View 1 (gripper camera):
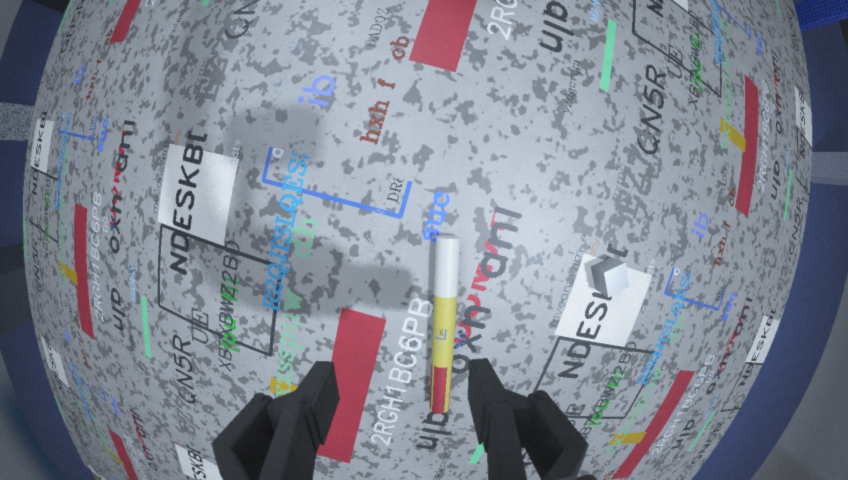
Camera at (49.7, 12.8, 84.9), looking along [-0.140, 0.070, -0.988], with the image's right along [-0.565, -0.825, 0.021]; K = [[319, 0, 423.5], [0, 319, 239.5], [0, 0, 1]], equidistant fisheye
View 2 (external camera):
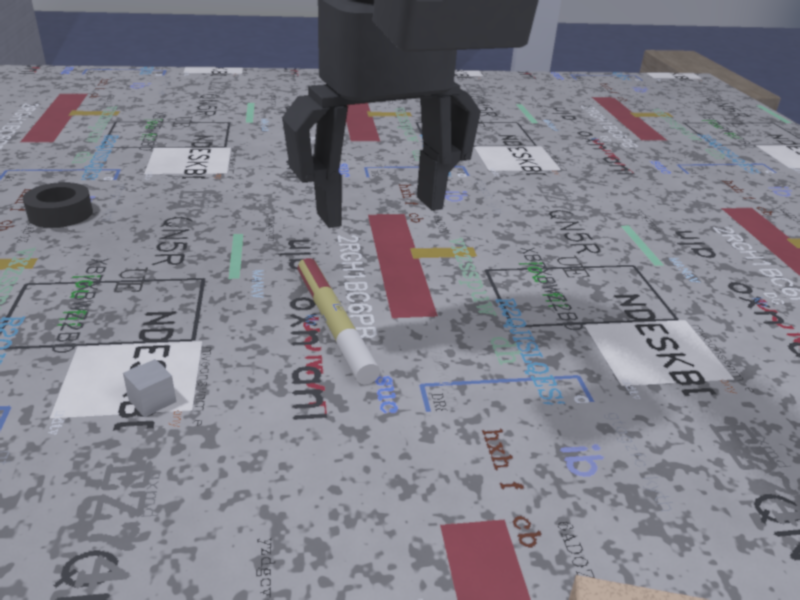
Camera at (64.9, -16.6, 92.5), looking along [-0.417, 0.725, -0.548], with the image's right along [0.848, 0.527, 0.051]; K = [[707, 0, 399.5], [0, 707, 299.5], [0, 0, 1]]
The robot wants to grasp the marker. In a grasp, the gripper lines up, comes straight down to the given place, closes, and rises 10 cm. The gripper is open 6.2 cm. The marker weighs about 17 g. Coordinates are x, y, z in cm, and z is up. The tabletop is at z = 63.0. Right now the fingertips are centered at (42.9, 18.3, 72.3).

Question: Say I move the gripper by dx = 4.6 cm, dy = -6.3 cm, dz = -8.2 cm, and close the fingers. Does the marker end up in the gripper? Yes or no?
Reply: No

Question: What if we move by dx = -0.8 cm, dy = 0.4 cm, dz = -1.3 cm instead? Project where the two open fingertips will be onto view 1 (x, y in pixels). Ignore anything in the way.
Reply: (346, 381) and (465, 379)

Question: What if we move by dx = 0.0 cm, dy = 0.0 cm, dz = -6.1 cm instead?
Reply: (358, 328) and (454, 326)
